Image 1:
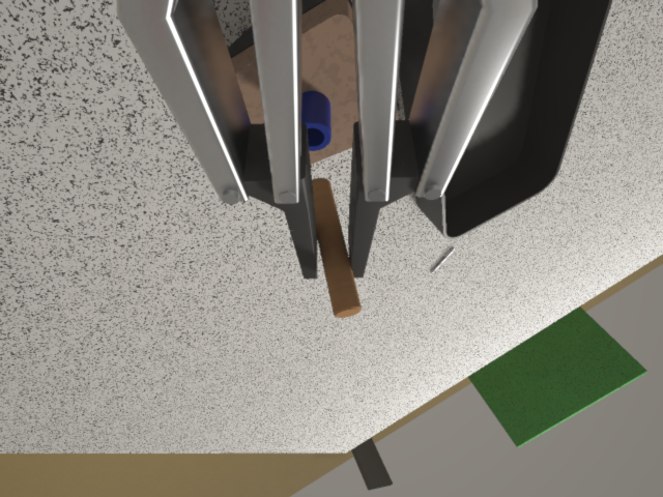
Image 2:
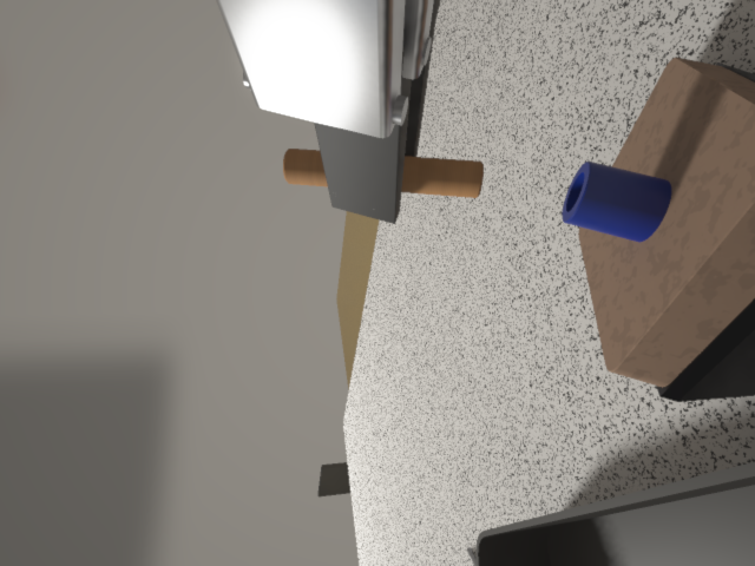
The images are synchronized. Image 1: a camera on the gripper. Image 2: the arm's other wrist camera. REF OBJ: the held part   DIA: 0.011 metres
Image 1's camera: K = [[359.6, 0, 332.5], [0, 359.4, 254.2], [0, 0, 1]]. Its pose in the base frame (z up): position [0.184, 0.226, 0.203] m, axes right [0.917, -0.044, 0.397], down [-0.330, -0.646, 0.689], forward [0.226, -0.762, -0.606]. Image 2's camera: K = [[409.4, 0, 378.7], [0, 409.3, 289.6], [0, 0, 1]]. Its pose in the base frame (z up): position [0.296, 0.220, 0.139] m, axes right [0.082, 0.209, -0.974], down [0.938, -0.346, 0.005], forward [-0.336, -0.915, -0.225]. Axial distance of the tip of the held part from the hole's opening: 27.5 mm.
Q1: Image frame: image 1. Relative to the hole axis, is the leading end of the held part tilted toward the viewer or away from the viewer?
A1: Toward
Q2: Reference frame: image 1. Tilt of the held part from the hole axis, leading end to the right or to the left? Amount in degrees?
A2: Left, 11 degrees
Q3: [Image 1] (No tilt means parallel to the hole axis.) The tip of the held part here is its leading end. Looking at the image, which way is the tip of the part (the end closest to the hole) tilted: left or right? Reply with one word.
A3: left
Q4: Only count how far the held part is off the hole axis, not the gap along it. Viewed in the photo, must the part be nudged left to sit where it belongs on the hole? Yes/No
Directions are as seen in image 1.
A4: Yes
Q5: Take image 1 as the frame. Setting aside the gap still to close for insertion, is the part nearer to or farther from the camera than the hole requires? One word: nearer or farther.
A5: farther
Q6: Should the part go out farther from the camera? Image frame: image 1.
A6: No
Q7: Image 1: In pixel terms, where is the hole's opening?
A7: (312, 137)
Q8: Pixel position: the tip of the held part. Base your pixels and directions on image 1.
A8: (318, 184)
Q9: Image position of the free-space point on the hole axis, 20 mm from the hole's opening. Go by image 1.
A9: (311, 169)
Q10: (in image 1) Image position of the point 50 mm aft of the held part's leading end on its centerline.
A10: (341, 286)
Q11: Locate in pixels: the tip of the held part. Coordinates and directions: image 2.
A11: (480, 180)
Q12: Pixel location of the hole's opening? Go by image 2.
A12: (574, 192)
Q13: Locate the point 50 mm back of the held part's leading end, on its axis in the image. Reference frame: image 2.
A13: (321, 168)
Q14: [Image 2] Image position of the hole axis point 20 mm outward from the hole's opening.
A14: (508, 175)
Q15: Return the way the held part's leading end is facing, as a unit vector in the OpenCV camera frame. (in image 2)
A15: [0.99, 0.10, -0.09]
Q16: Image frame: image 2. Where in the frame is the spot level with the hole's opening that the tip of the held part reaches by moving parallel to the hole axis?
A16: (571, 202)
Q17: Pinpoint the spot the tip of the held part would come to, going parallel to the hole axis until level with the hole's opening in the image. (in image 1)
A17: (318, 140)
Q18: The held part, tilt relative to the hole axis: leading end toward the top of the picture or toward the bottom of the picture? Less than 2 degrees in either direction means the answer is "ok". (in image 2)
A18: Up
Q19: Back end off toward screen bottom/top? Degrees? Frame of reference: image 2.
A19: Toward screen bottom, 10°
